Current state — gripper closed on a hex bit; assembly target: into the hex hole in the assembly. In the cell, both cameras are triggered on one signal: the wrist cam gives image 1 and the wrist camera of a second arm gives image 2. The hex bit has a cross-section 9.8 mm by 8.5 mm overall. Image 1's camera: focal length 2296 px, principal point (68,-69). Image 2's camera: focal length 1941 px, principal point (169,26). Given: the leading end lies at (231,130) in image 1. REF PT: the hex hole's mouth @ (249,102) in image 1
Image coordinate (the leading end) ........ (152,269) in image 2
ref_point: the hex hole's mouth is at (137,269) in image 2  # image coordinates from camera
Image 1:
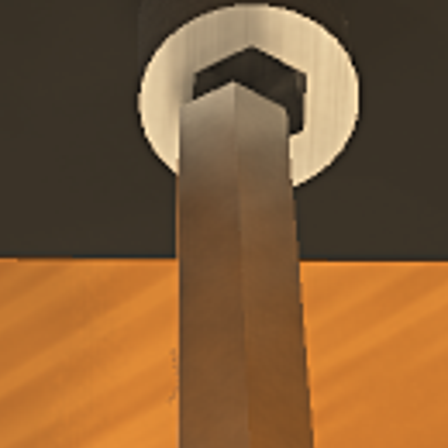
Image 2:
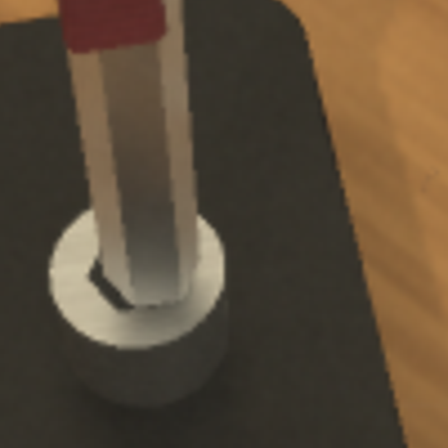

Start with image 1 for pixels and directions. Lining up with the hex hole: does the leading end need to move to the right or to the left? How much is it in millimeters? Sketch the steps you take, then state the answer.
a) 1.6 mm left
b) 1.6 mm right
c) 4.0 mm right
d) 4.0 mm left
Leading end at (231,130), hex hole at (249,102)
Gap along the axis ≈ 2.0 mm
Pushed straight in, it lands at (230,117)
Its miss has a component of 20.4 px to the left
Scale that way ≈ 12.39 px/mm
Offset = 20.4 / 12.39 = 1.6 mm
Answer: b
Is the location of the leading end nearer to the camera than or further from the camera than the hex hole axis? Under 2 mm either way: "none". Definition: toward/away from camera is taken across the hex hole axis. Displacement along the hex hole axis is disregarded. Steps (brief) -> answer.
Image 1: leading end at (231,130), hex hole at (249,102)
Image 2: leading end at (152,269), hex hole at (137,269)
Let g be the gap along the axis, d the offset away from image 1's camera, and s the offset to the right in image 1
s ≈ -1.6 mm
In image 1 it looks 2.1 mm out along the axis: 0.5 g + 0.86 d + 0.01 s = 2.1
In image 2 it looks 1.5 mm across the axis (right is positive): 0.99 d - 0.14 s = 1.5
Solving: g = 2.0 mm, d = 1.3 mm
Answer: none
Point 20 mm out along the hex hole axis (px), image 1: (265,239)
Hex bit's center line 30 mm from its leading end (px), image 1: (240,357)
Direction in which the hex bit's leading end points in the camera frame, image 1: [0.04, -0.44, 0.90]
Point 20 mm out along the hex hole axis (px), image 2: (121,159)
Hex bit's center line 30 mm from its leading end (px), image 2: (132,102)
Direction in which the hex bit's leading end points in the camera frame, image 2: [0.05, 0.59, 0.81]
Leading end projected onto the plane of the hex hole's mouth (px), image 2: (153,279)
